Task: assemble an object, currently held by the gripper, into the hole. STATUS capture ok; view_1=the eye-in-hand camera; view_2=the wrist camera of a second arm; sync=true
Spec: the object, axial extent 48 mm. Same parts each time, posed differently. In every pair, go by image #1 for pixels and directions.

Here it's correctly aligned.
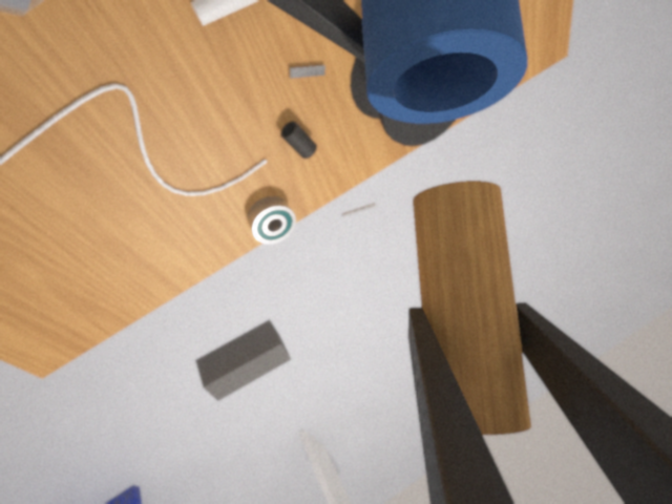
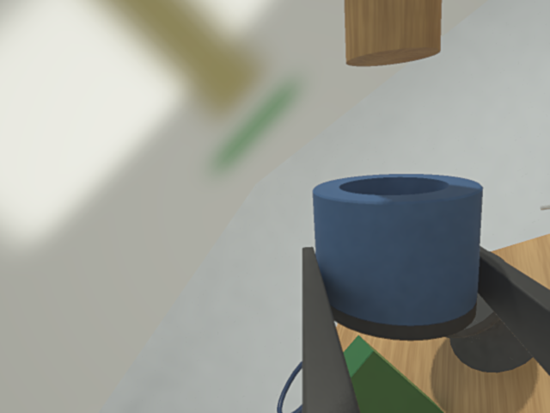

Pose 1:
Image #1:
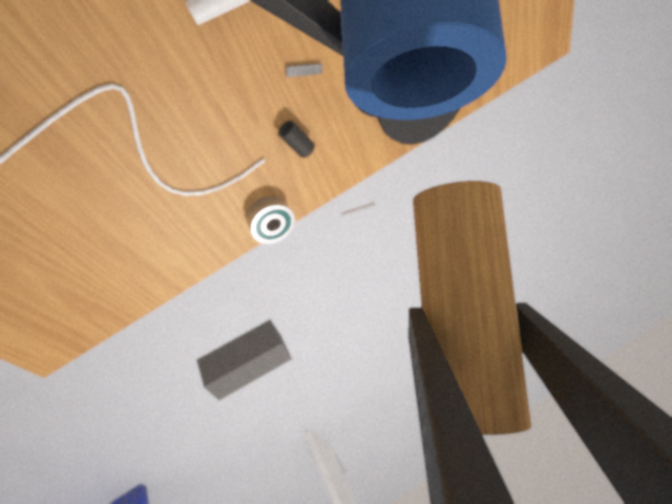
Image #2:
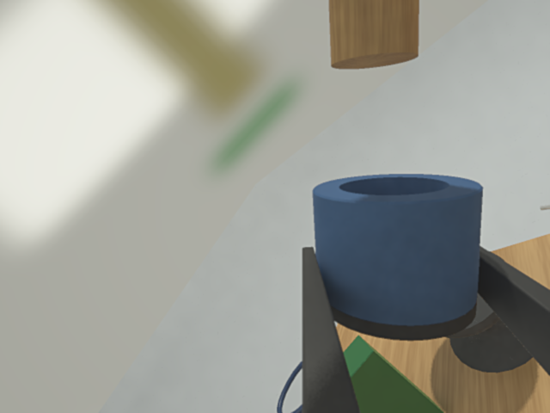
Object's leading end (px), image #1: (455, 196)
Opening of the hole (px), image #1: (422, 80)
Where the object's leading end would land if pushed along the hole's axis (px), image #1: (444, 84)
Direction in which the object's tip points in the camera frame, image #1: [-0.04, -0.98, 0.20]

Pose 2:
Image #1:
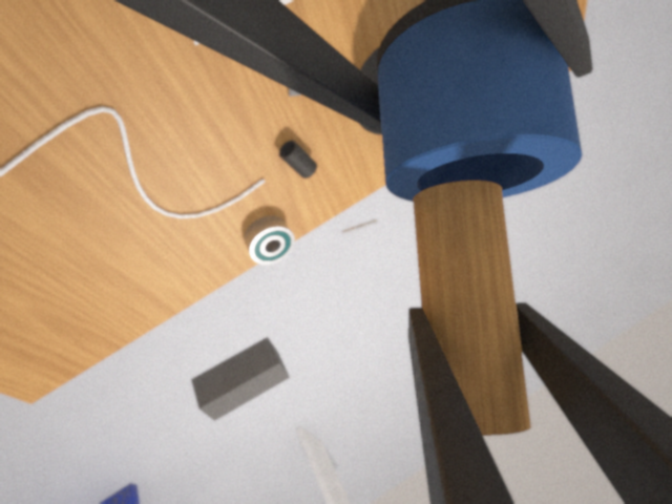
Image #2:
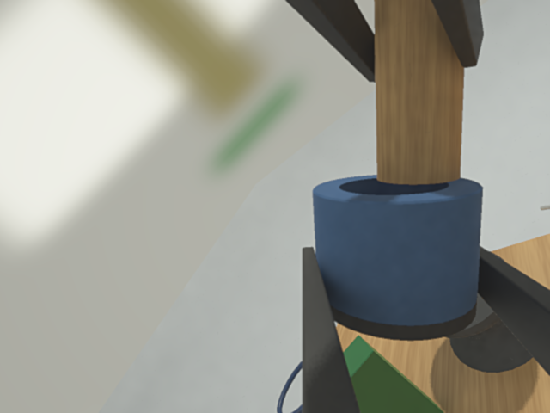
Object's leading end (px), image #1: (456, 196)
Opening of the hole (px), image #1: (477, 177)
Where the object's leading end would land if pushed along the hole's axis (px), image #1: (456, 195)
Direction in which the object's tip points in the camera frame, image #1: [-0.04, -0.98, 0.20]

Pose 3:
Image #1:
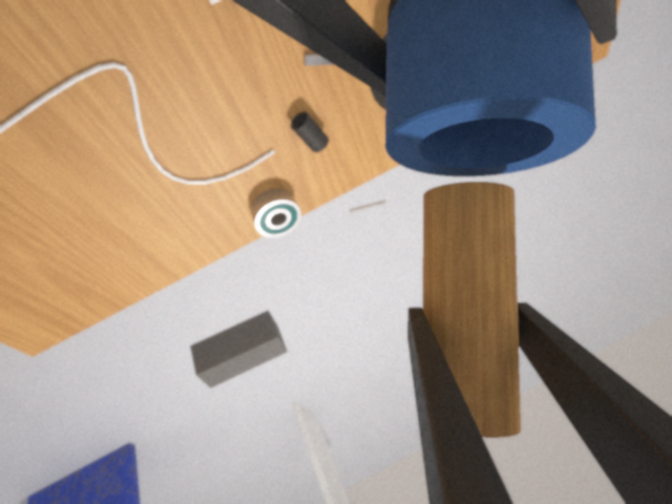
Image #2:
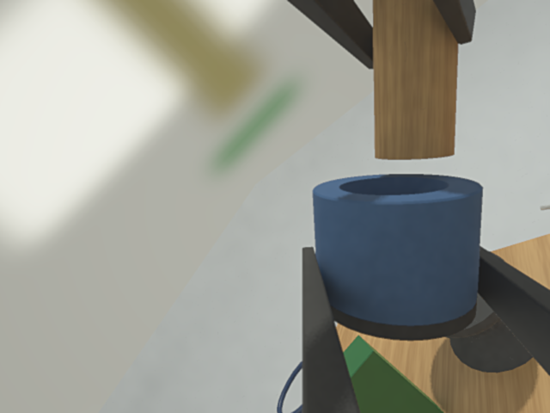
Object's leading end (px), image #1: (467, 194)
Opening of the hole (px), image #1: (482, 146)
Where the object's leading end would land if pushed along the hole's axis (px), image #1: (467, 172)
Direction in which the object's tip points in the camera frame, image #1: [0.03, -0.99, 0.14]

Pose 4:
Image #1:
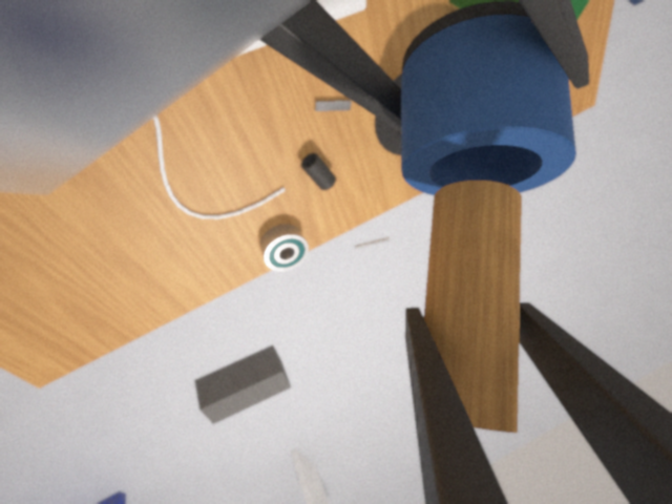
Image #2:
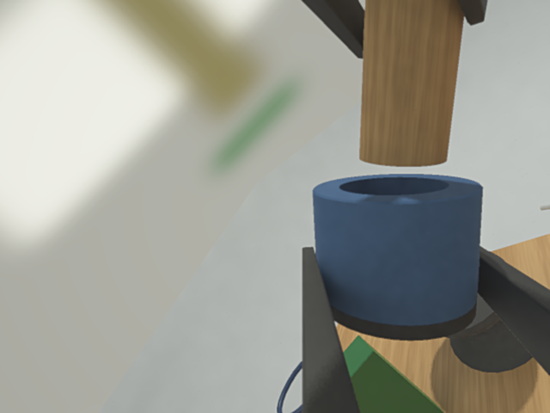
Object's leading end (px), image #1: (476, 199)
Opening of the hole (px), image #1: (483, 170)
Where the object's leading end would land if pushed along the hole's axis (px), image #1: (475, 176)
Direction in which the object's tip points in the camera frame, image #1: [0.14, -0.95, 0.28]
